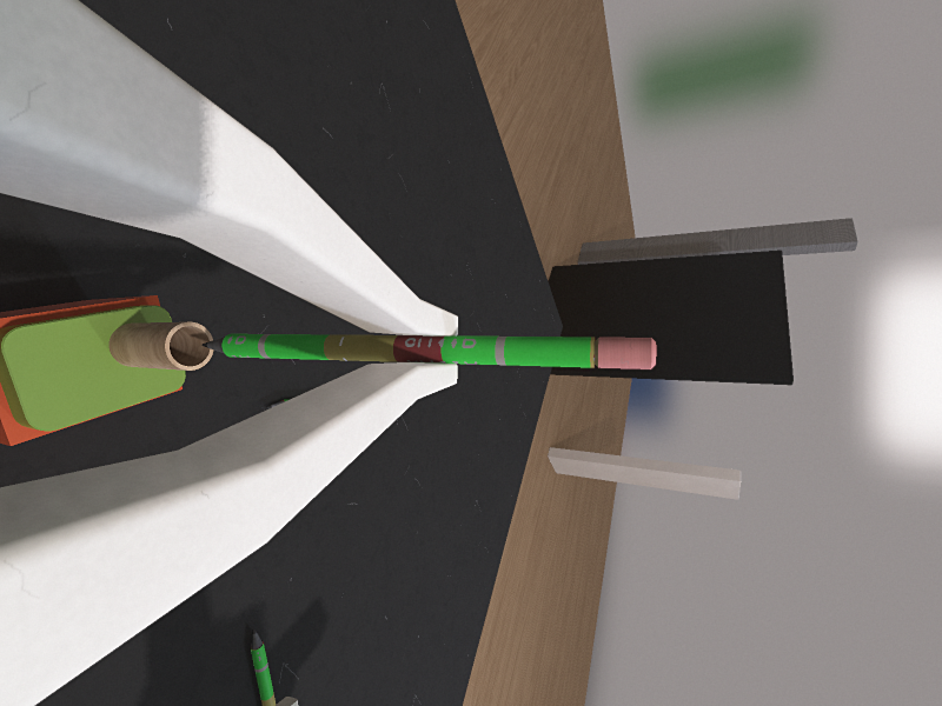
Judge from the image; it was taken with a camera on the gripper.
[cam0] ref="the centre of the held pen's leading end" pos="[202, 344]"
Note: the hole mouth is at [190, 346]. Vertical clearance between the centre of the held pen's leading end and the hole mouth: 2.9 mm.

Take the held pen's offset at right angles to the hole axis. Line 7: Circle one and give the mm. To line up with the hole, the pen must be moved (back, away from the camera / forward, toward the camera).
Forward, toward the camera, 2.2 mm
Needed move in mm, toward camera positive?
2.2 mm
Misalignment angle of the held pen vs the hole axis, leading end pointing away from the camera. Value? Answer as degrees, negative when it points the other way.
-10
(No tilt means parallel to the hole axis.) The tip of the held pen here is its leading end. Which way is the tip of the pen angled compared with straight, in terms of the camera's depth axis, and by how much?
Toward the camera, 10°
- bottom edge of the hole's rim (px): [190, 366]
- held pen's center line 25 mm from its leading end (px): [264, 346]
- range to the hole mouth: 17.6 cm
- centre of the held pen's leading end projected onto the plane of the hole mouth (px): [197, 344]
